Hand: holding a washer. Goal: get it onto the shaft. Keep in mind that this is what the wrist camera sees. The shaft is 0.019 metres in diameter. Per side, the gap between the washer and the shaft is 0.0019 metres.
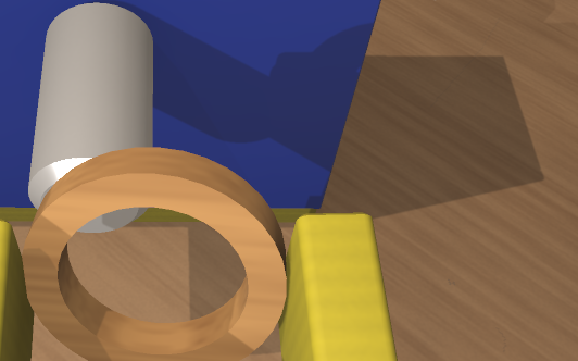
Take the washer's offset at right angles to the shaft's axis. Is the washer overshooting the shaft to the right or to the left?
right
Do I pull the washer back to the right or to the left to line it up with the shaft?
left
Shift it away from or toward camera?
Away
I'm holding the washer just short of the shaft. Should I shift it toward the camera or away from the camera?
I should shift it away from the camera.
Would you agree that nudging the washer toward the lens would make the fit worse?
Yes
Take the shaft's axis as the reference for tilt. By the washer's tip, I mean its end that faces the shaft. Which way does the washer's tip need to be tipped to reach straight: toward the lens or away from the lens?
Toward the lens, by 20.1°.
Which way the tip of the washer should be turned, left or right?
It should be turned to the left.
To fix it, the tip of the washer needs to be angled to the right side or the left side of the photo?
It needs to be angled to the left side.
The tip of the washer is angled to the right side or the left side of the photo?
It is angled to the right side.
